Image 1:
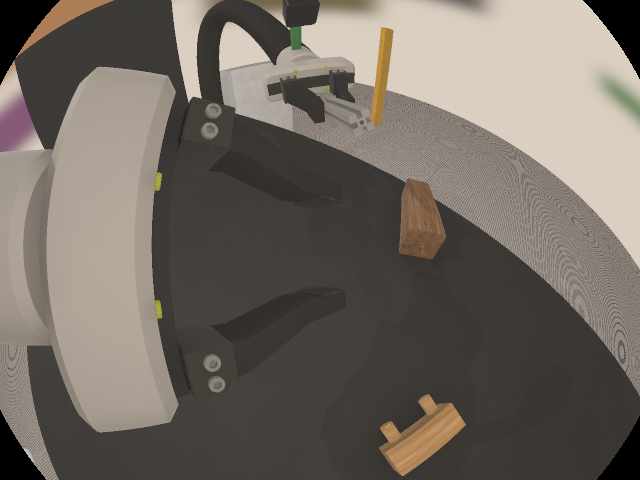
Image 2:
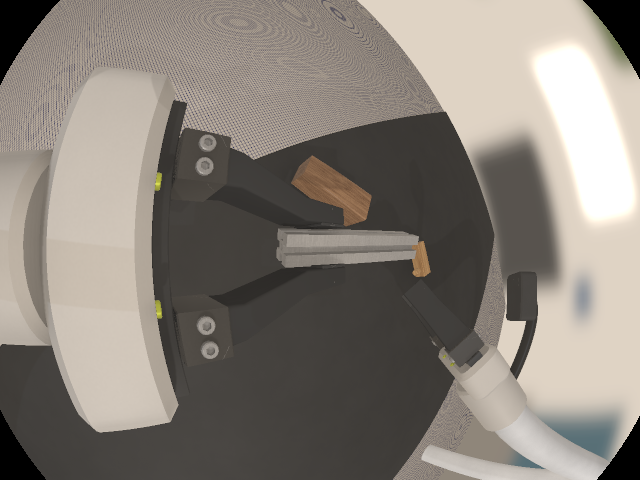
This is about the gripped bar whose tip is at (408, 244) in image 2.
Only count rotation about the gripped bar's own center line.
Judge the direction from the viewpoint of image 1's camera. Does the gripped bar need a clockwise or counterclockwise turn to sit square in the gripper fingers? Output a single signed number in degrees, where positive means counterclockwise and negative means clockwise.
-17
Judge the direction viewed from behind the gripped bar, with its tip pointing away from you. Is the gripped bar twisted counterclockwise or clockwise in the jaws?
clockwise
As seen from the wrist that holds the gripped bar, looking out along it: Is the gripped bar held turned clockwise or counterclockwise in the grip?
clockwise
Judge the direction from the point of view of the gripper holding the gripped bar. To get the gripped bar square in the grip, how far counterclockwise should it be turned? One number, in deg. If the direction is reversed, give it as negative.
17
